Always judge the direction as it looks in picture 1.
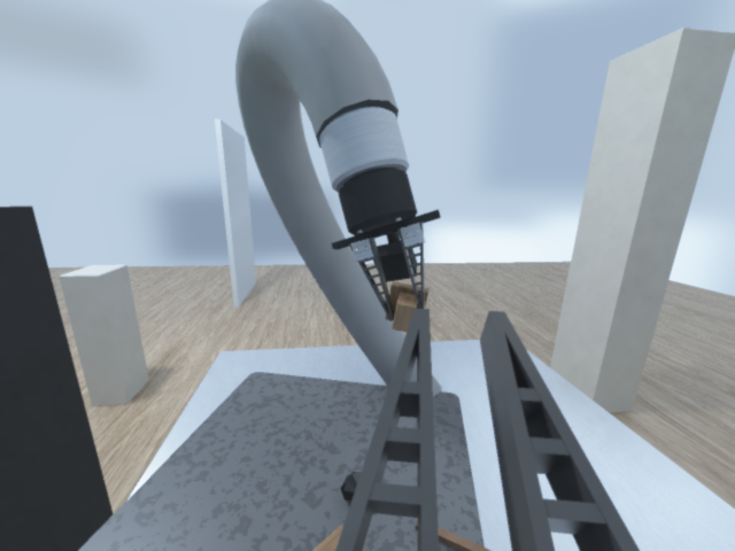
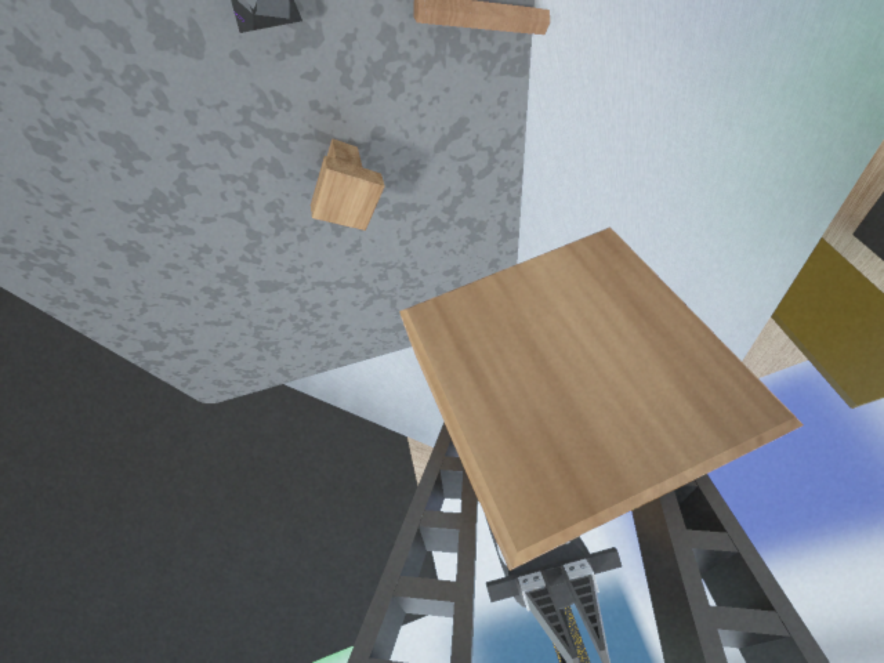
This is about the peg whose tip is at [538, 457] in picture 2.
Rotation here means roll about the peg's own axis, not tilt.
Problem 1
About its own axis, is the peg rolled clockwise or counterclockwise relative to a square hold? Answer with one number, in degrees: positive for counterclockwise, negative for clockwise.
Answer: -27
